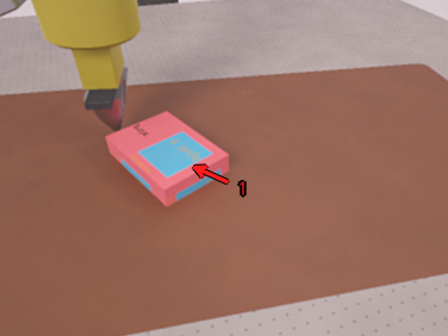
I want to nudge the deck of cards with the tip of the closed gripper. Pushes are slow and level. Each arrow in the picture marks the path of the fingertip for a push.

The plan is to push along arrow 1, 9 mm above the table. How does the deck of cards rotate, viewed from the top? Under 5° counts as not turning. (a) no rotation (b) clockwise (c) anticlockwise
a
